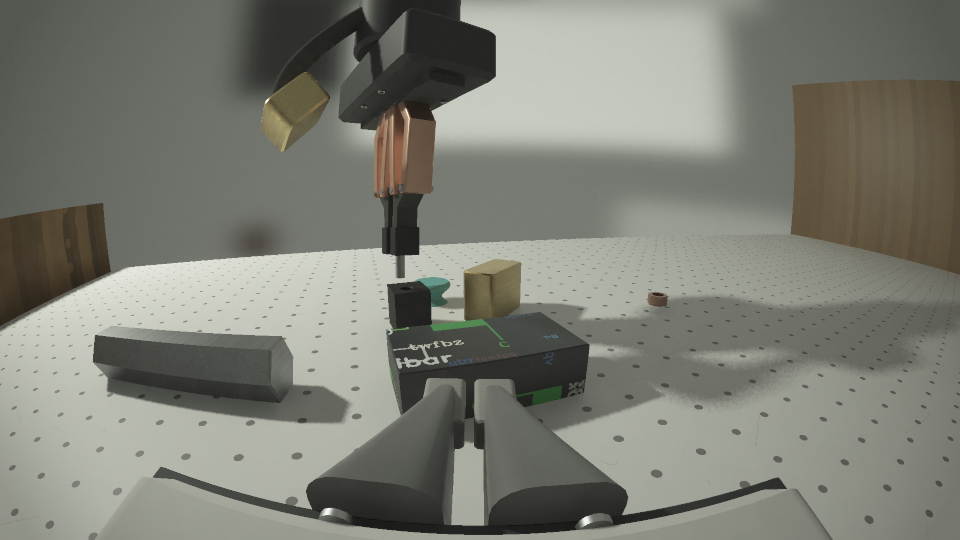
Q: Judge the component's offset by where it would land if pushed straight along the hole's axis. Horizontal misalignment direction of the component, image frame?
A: left
